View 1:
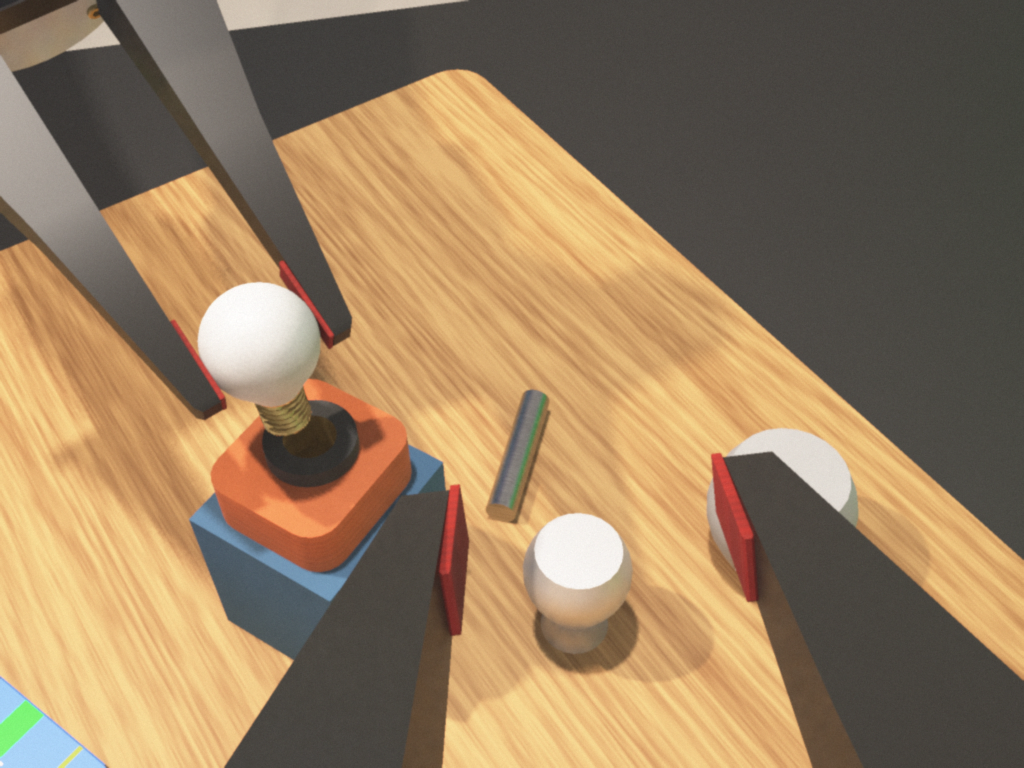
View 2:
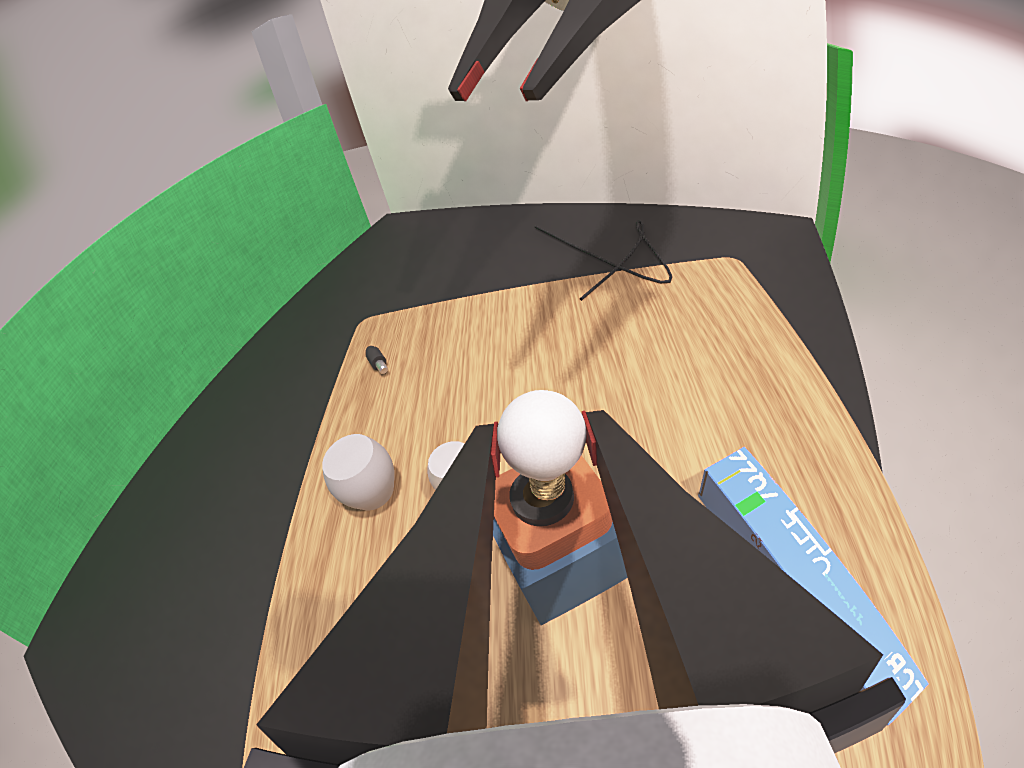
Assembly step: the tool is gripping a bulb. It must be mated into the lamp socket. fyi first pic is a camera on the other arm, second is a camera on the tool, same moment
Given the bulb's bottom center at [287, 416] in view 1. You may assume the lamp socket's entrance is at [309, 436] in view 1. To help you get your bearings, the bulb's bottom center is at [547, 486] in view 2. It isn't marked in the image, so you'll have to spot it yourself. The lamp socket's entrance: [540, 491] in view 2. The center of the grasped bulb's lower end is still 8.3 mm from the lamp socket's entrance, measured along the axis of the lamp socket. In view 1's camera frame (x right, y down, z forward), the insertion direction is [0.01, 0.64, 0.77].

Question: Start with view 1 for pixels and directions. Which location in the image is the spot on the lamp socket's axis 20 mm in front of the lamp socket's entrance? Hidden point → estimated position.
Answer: [299, 390]
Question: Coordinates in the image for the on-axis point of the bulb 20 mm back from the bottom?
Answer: [270, 371]
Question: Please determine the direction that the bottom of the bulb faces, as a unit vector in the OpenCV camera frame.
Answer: [0.07, 0.61, 0.79]
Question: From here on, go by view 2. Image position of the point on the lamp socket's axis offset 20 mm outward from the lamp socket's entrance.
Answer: [532, 463]
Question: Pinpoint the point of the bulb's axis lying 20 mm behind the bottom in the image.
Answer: [544, 455]
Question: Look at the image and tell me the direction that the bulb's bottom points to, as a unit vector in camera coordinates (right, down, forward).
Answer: [0.12, 0.72, 0.68]
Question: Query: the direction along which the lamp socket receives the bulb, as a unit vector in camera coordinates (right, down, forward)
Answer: [0.20, 0.71, 0.68]
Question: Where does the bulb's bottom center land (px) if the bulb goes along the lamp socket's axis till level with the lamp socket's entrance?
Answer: [550, 497]
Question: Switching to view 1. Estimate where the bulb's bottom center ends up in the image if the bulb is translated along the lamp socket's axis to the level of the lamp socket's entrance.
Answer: [291, 435]
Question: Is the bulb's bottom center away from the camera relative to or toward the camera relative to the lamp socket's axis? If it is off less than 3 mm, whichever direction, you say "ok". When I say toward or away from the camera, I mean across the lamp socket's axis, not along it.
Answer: ok
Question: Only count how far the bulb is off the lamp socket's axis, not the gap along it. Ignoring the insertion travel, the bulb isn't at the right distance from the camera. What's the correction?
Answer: Bring it closer to the camera.
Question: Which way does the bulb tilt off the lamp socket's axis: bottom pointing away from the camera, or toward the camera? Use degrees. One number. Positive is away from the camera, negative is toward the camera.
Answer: 1
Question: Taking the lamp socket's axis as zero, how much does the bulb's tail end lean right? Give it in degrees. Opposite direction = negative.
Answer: -4
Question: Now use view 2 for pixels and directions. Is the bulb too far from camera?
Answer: No
